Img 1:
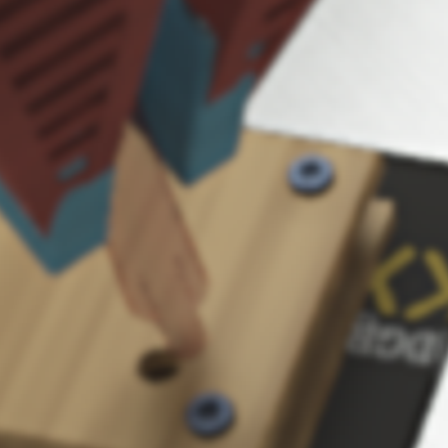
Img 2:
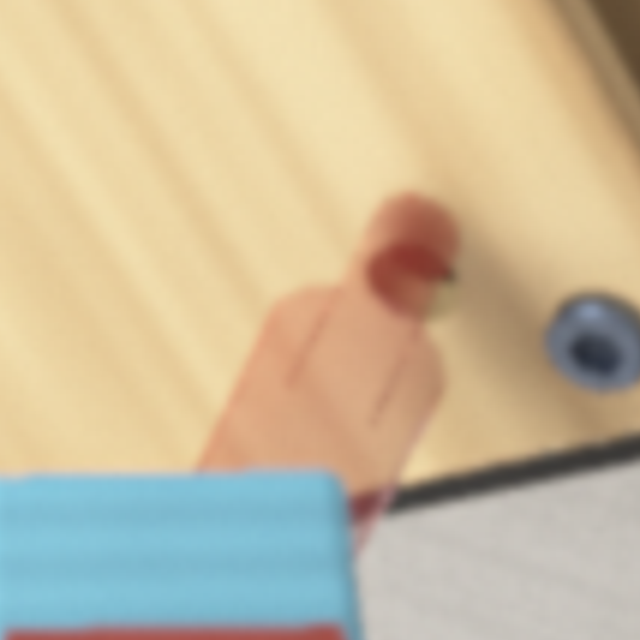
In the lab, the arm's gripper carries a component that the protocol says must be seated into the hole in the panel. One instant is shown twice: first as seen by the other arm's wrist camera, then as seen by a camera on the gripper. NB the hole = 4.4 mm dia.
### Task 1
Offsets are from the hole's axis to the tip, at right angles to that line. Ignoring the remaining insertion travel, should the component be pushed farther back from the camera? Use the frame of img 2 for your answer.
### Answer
Yes.
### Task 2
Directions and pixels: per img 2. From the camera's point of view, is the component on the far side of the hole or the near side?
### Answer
The near side
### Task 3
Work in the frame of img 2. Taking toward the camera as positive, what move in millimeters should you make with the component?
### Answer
-3.3 mm
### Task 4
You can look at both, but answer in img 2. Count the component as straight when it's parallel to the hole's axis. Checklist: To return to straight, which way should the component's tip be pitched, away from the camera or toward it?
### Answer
The tip should be pitched 2° away from the camera.
